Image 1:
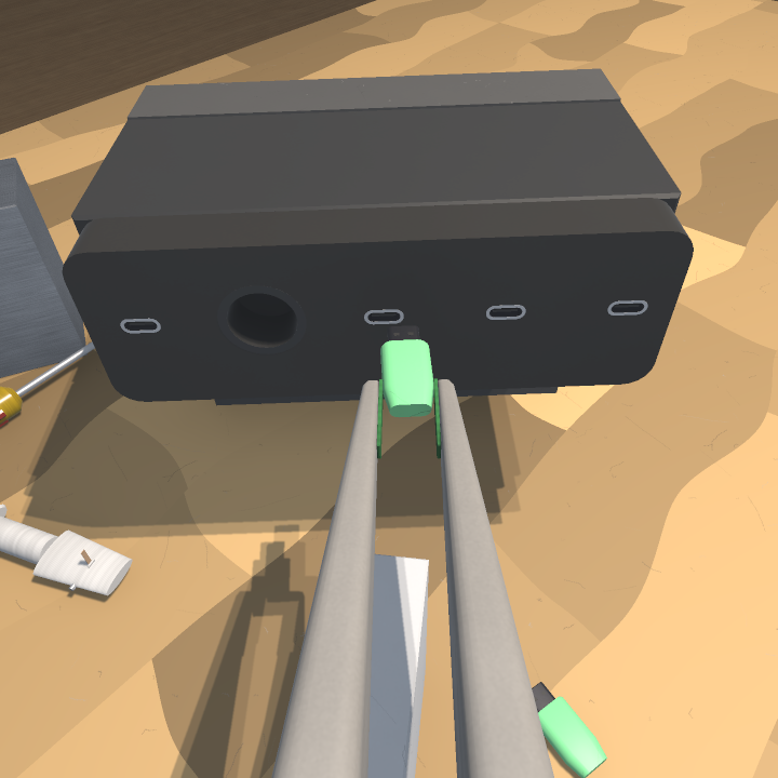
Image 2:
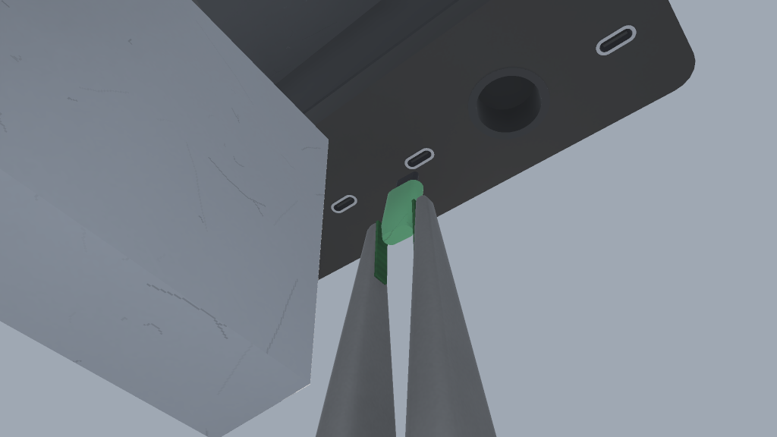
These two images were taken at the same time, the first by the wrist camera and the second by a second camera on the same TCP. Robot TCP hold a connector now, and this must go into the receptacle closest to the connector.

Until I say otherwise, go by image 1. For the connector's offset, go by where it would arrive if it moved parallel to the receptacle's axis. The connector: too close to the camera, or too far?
Too close
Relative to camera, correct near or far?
Far
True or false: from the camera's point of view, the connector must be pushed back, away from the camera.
True
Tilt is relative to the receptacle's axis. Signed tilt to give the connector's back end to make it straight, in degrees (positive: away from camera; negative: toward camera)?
-3°
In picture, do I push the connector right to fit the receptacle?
No
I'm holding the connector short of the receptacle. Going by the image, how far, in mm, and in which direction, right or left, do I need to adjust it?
4.9 mm, left
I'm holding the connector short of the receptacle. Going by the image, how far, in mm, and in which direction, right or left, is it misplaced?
4.9 mm, right
